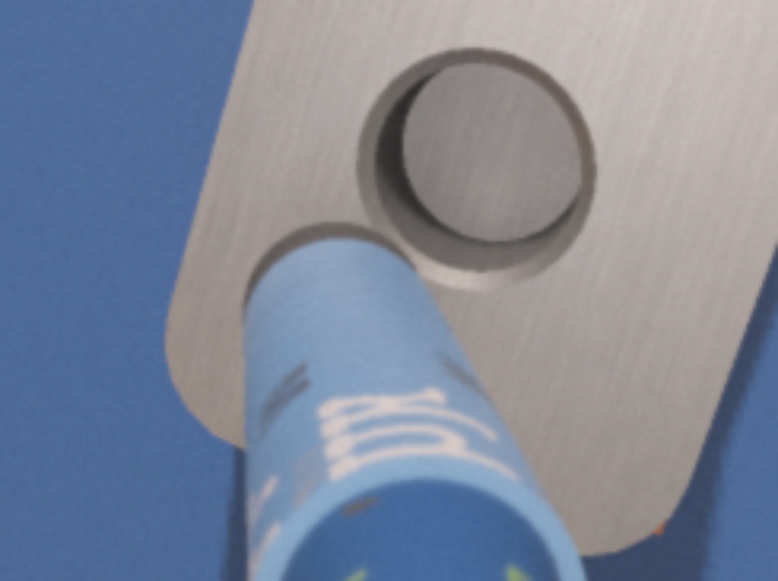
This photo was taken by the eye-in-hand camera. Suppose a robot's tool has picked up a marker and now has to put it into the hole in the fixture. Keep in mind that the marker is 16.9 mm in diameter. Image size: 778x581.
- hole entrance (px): [476, 171]
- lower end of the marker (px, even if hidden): [335, 311]
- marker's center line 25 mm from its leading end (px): [352, 370]
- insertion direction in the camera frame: [0.00, -0.27, 0.96]
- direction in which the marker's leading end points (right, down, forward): [-0.21, -0.28, 0.94]
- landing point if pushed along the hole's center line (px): [343, 302]
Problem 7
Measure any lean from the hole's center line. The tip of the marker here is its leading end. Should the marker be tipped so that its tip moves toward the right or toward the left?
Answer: Its tip should move toward the right.
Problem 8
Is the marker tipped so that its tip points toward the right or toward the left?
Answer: Its tip points toward the left.
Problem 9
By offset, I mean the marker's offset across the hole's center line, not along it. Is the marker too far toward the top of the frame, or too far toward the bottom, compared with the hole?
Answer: Too far toward the bottom
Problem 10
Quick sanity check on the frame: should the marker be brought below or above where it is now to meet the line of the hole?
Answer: Above
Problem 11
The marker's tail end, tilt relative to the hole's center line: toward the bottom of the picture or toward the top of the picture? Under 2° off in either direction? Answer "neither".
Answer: neither
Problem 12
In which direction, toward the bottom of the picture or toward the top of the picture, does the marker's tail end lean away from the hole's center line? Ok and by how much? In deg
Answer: 0.7° down
